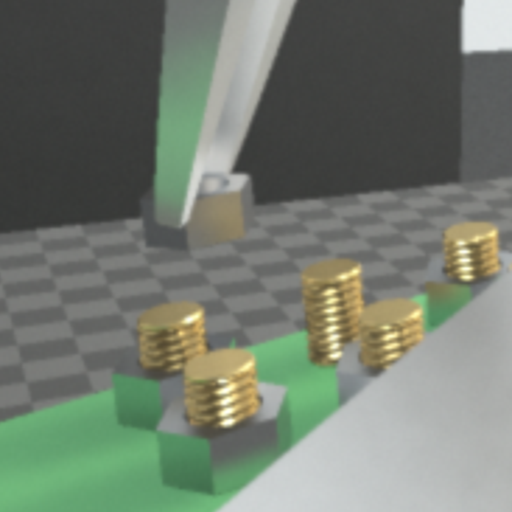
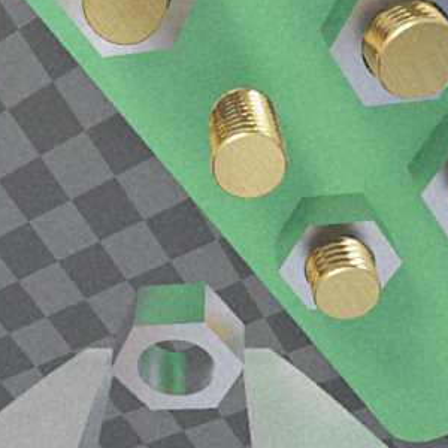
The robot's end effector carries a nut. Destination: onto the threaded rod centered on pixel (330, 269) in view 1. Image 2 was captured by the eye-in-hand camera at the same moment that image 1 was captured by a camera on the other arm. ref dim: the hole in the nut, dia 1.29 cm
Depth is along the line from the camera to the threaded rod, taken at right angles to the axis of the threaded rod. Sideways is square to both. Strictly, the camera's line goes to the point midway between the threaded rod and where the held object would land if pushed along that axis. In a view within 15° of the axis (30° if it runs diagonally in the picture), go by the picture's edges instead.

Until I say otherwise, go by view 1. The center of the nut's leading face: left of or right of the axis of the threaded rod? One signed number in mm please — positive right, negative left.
-23.8
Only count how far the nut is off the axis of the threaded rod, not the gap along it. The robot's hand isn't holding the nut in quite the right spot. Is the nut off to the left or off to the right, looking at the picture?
It's off to the left.
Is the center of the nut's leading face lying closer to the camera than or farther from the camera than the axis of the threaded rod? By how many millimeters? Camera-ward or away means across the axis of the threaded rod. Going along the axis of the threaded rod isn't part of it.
Farther, 19.4 mm
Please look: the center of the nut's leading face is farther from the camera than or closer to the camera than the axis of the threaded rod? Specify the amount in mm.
Farther, 19.4 mm
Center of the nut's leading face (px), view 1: [201, 234]
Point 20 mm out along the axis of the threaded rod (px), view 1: [321, 173]
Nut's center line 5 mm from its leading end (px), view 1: [199, 211]
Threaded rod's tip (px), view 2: [249, 167]
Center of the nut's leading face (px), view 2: [179, 326]
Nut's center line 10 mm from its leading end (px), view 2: [176, 367]
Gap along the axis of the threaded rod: 4.8 mm
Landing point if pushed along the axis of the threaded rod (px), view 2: [180, 308]
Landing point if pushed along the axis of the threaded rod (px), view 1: [204, 256]
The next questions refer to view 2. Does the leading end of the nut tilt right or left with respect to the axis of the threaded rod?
Right
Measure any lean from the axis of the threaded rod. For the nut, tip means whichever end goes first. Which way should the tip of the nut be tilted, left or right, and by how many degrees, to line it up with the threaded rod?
Left, 2.1 degrees
